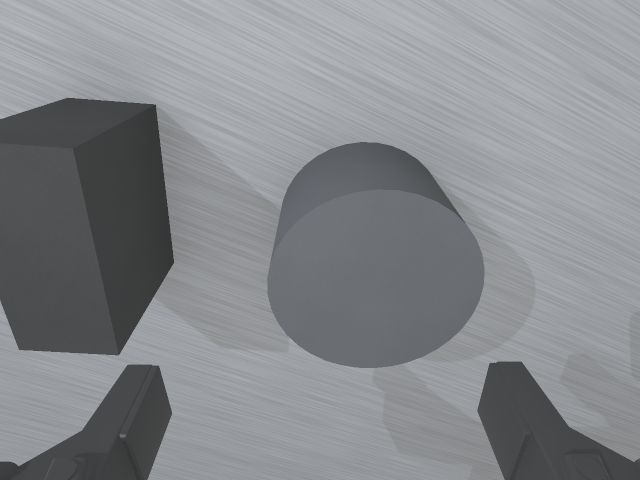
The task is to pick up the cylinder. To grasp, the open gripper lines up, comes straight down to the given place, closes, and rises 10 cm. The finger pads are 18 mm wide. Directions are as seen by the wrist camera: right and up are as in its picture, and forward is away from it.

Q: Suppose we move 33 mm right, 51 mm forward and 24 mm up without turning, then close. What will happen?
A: A finger hits the cylinder on the way in.

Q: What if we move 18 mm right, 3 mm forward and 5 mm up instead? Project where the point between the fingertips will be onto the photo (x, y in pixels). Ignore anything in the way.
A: (392, 366)

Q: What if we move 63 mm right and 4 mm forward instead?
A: (561, 382)

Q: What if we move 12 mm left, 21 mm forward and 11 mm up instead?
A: (284, 325)
